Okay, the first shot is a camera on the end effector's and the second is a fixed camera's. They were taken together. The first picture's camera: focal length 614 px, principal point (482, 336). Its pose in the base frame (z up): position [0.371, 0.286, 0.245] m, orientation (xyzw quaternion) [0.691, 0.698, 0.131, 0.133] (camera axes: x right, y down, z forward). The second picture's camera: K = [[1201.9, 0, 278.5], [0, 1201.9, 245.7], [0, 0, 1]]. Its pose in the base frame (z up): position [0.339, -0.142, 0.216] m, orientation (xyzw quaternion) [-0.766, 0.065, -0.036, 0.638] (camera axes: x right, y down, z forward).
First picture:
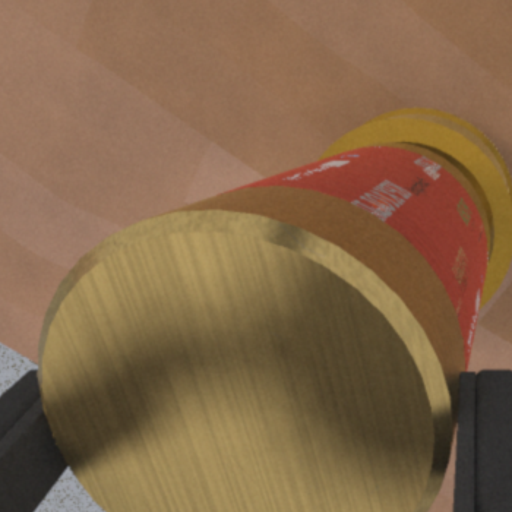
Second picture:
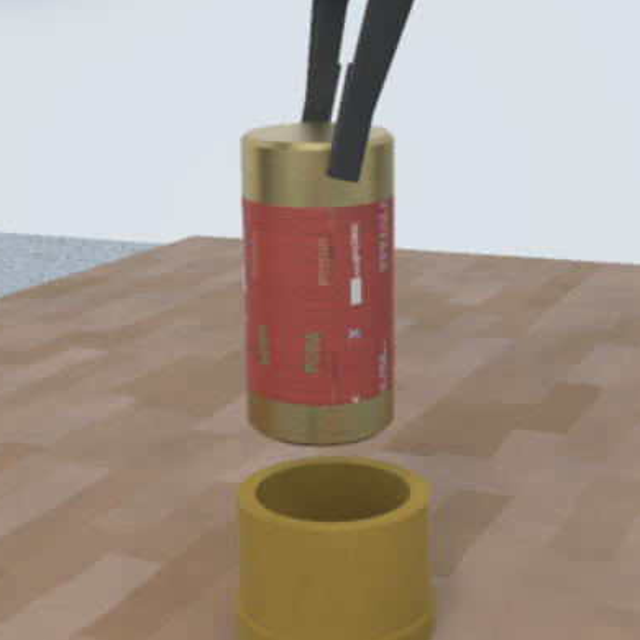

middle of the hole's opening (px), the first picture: (407, 232)
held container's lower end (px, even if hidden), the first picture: (396, 239)
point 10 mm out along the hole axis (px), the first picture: (403, 239)
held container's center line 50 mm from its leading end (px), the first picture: (350, 294)
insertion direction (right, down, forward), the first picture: [0.00, -0.37, 0.93]
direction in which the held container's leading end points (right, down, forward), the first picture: [0.06, -0.37, 0.93]
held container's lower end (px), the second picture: (320, 420)
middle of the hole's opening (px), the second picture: (332, 490)
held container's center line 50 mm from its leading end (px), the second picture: (318, 284)
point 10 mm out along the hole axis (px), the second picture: (332, 464)
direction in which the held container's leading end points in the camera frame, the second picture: [0.02, 0.97, 0.23]
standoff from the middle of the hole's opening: 27 mm
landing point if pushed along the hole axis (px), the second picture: (322, 490)
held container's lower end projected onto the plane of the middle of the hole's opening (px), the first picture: (408, 221)
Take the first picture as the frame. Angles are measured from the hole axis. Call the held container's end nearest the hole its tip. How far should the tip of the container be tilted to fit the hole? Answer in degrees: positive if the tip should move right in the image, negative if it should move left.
-3°
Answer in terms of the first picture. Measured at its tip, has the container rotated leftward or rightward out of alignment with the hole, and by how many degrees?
Rightward, 3°
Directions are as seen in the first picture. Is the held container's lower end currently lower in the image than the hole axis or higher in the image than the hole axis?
higher
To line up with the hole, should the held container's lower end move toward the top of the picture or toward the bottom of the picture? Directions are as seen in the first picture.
down
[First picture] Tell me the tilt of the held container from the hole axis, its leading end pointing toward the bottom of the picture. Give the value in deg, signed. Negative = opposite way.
0
